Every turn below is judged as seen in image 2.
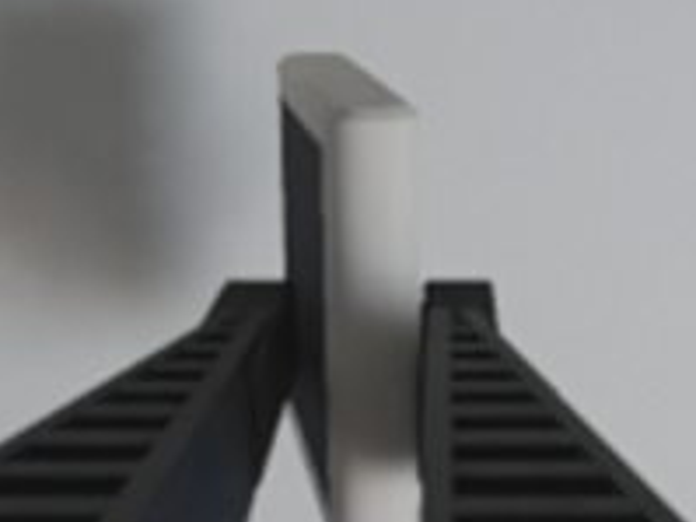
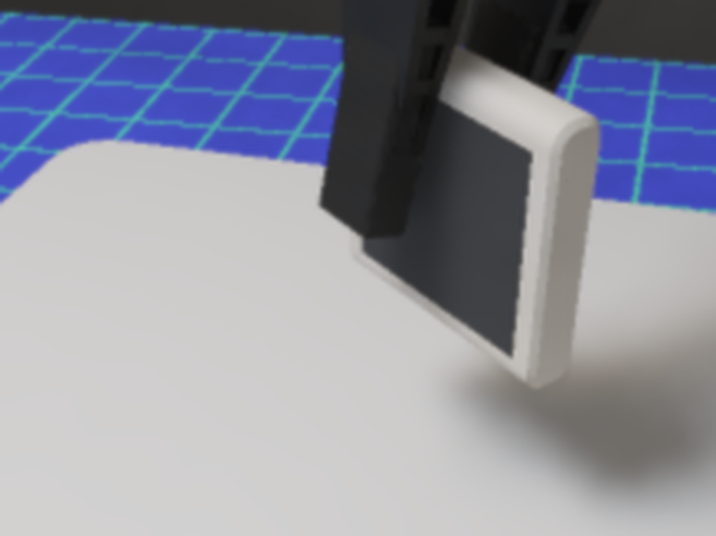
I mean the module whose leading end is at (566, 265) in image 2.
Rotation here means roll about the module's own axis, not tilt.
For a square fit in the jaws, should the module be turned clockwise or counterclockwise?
Clockwise
